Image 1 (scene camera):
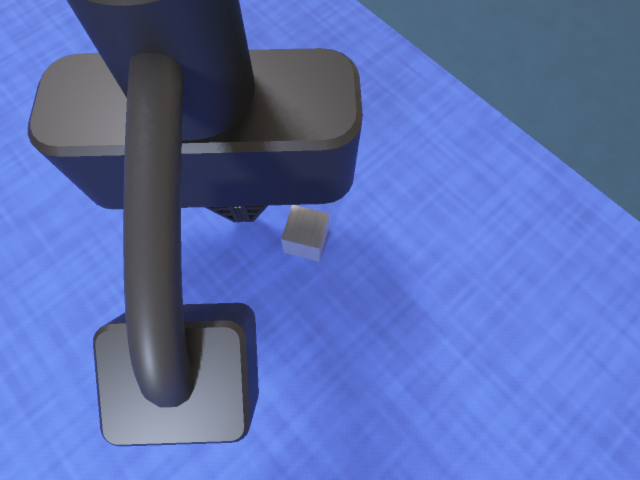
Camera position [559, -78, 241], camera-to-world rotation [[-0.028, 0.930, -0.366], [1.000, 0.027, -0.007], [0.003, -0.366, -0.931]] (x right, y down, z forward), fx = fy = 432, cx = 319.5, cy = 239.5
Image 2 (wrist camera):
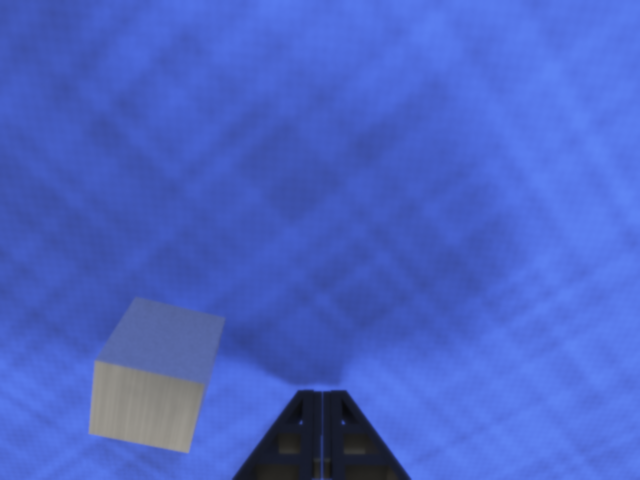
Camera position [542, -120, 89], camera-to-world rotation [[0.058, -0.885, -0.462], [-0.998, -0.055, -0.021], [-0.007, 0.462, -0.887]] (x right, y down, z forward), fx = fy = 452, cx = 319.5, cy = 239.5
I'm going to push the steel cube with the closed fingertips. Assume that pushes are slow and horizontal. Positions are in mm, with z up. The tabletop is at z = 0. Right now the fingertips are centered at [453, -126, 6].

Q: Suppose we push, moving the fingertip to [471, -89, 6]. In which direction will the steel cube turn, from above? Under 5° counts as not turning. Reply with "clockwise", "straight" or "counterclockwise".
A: counterclockwise

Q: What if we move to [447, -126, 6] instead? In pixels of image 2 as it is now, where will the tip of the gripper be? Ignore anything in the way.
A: [320, 415]
